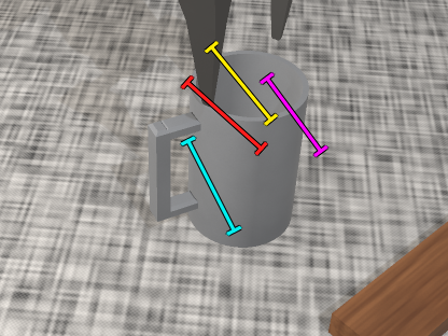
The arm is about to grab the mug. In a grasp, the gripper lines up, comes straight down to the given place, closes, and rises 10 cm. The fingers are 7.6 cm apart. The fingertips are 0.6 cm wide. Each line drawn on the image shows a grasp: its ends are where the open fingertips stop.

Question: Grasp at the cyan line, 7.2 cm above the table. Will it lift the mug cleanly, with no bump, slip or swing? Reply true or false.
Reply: false
